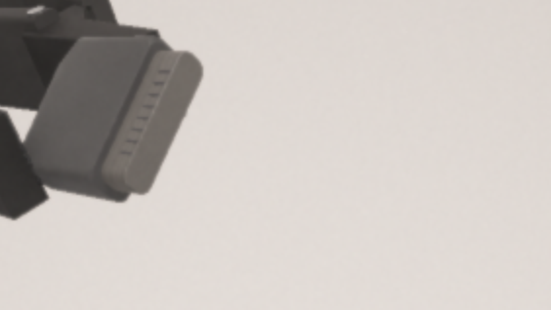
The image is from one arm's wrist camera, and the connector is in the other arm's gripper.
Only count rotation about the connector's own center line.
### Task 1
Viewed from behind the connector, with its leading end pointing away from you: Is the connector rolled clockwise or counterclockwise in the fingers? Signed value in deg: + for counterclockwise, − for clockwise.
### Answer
-31

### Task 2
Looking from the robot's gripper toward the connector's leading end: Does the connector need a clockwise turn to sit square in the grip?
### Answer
No
